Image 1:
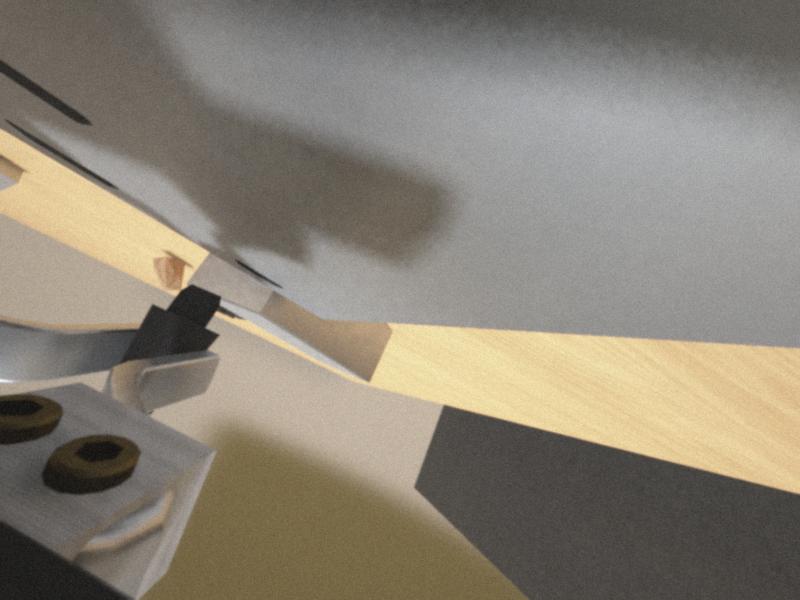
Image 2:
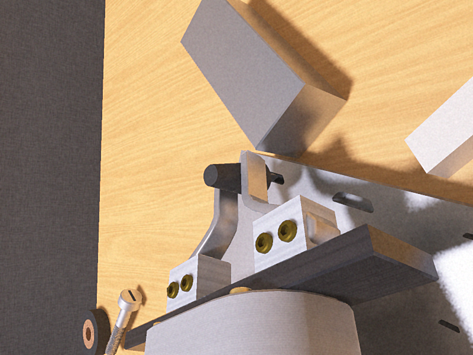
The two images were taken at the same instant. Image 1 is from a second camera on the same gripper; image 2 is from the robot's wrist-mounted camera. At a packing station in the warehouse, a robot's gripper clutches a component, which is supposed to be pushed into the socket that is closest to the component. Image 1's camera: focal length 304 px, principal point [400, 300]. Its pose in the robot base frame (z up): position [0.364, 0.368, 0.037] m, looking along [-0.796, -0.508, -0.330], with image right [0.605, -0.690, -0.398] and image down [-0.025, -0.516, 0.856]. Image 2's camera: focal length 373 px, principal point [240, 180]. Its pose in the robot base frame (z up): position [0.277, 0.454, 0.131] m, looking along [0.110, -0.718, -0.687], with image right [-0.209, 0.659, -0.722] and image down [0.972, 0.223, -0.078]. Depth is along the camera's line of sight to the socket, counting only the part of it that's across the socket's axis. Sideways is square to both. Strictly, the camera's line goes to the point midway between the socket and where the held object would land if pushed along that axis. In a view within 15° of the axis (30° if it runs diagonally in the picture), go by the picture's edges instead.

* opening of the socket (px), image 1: [259, 274]
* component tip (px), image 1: [208, 291]
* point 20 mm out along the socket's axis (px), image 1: [206, 354]
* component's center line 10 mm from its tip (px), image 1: [177, 334]
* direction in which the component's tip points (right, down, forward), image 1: [0.39, -0.86, 0.34]
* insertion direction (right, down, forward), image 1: [0.40, -0.86, 0.33]
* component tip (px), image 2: [270, 181]
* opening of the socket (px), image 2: [273, 177]
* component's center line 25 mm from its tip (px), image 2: [217, 175]
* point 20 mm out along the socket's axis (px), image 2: [236, 172]
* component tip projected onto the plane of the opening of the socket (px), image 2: [285, 182]
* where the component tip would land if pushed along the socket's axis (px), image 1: [231, 257]

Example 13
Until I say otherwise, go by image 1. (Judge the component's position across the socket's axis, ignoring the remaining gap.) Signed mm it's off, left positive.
6.5 mm

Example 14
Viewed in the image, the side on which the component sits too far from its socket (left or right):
Left

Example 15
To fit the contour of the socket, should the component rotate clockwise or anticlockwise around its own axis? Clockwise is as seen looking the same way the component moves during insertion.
clockwise

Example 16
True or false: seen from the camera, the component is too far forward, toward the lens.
True

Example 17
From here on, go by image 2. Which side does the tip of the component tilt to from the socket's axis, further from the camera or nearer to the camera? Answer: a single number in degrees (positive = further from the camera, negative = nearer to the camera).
0

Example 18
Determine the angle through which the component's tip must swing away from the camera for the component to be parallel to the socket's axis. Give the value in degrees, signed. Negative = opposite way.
0
